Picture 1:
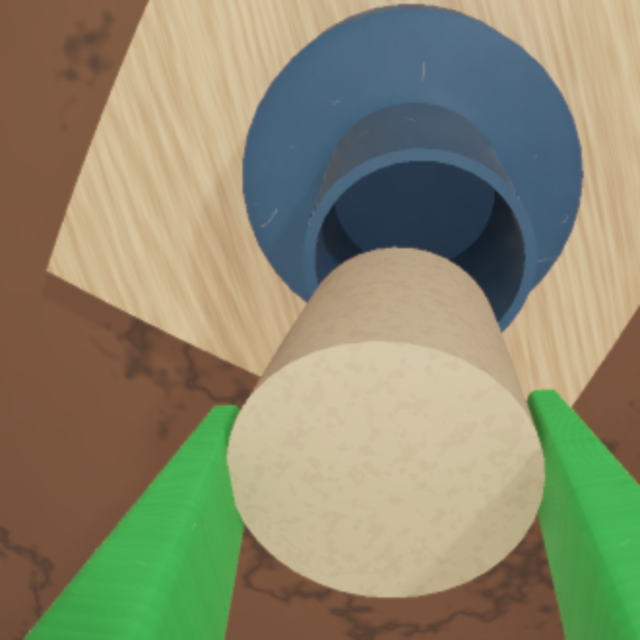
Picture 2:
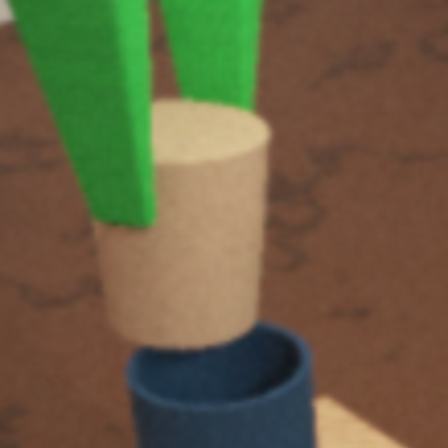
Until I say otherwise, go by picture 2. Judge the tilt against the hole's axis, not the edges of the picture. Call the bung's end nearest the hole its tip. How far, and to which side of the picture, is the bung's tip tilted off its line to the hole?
4° to the left
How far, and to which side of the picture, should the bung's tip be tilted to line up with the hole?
4° to the right
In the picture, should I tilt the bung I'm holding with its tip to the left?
No
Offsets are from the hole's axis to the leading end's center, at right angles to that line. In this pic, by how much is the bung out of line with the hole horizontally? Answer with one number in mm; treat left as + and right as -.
+6.0 mm
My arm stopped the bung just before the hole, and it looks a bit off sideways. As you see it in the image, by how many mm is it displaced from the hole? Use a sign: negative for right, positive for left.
+6.0 mm
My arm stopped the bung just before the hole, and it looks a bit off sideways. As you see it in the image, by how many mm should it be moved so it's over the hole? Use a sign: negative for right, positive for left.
-6.0 mm
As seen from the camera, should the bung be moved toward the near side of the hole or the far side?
near
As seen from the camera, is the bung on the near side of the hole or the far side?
far
